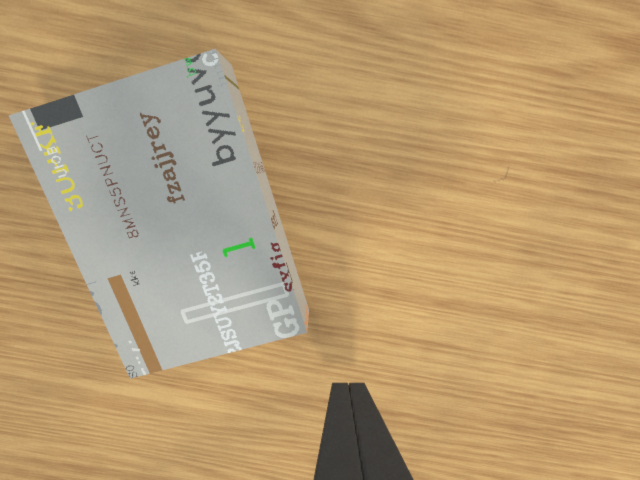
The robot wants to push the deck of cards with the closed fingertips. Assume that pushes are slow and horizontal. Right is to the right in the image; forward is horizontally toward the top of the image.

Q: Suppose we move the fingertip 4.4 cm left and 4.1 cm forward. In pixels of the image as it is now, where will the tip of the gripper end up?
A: (225, 292)

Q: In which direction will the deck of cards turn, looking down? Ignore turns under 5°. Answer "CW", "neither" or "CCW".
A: neither

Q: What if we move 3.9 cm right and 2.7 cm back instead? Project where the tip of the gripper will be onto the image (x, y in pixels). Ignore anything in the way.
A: (446, 455)

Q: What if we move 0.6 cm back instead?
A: (347, 410)
